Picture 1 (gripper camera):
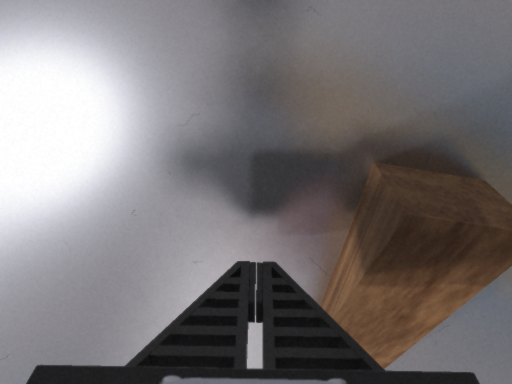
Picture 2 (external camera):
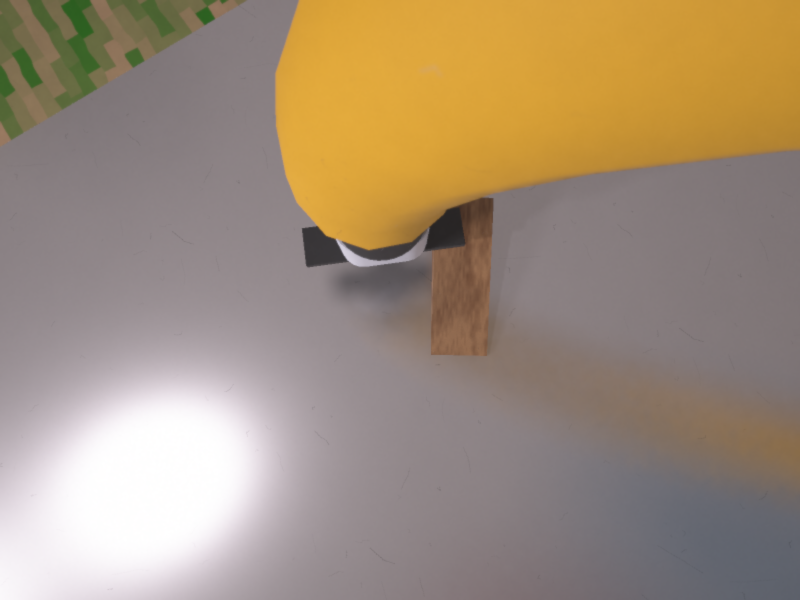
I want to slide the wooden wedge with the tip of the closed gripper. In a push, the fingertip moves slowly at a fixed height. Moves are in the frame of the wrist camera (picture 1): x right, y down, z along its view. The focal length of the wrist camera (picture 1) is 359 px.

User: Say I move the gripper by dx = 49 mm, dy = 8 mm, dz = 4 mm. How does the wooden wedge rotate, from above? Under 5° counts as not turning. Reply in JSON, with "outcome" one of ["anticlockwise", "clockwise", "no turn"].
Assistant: {"outcome": "no turn"}

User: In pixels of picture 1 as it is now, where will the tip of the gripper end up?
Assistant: (394, 290)

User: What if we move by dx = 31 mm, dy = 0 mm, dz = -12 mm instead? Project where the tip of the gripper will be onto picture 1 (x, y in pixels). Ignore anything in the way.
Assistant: (355, 280)
